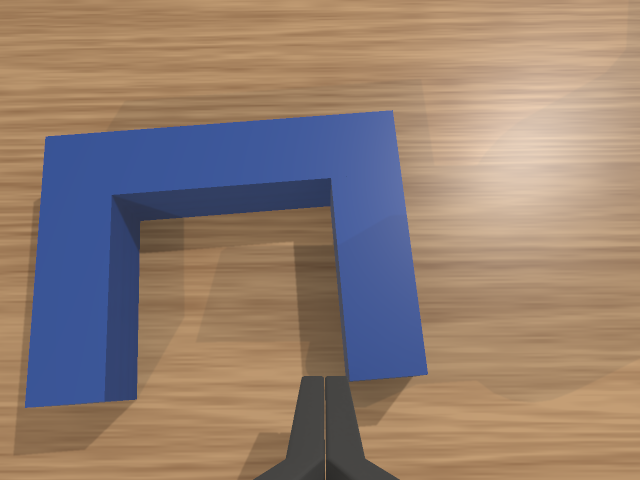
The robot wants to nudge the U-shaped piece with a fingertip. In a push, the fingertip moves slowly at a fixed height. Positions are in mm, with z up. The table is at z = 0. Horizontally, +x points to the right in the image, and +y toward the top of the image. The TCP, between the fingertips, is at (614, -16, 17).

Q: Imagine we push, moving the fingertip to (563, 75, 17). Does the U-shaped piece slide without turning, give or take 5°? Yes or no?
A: Yes

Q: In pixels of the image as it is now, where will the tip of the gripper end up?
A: (139, 70)

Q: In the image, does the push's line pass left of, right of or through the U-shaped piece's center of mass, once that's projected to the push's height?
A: Through it
